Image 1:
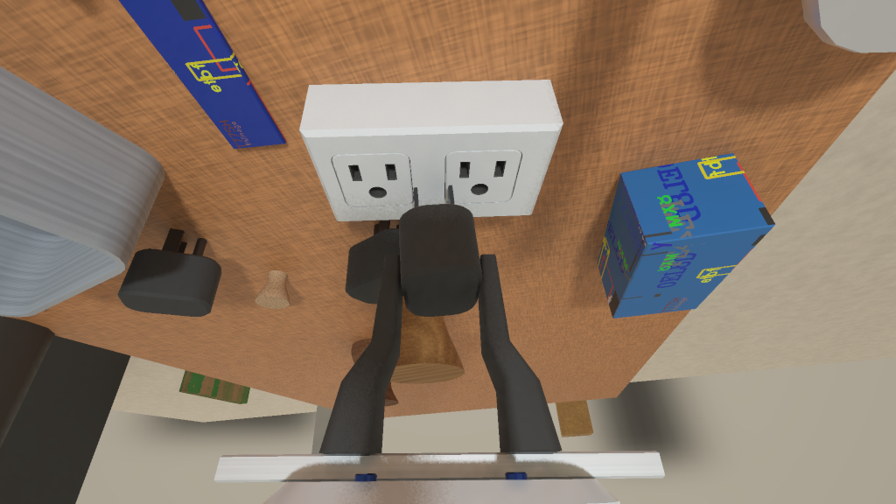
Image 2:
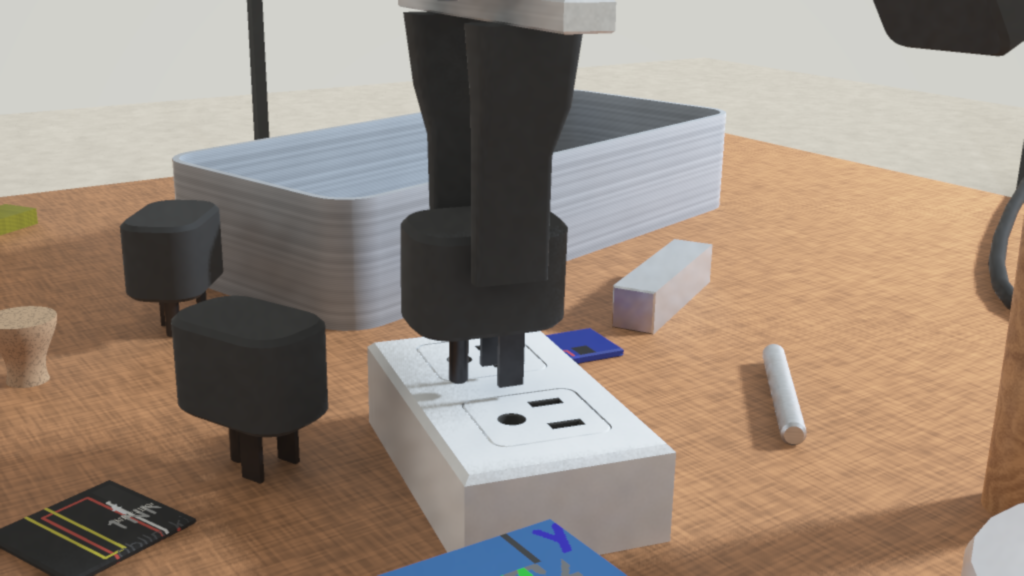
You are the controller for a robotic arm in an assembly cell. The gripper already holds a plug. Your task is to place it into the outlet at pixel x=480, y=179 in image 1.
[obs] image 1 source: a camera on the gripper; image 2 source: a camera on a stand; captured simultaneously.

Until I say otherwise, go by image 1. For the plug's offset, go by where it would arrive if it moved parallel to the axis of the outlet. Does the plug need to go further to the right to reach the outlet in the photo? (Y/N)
Y

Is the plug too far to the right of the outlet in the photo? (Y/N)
N

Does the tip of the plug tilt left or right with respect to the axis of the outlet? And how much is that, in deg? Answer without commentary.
2 deg left

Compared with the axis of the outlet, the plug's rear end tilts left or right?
Right

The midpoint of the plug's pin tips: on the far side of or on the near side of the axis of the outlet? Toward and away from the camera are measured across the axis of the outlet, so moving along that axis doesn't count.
Far side

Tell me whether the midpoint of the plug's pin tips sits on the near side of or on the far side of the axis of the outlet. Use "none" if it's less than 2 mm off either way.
Far side
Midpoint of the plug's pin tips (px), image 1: [433, 199]
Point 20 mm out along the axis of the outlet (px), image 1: [486, 223]
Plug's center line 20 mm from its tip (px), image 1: [437, 244]
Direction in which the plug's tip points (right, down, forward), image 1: [-0.09, -0.86, 0.50]
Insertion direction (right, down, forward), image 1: [-0.05, -0.86, 0.51]
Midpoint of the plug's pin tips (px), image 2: [481, 377]
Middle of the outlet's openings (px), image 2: [535, 415]
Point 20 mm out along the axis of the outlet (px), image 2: [537, 335]
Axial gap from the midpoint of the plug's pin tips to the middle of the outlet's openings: 0.33 cm
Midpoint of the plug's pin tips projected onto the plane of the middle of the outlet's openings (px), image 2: [481, 390]
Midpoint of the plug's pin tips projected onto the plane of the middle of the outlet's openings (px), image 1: [432, 193]
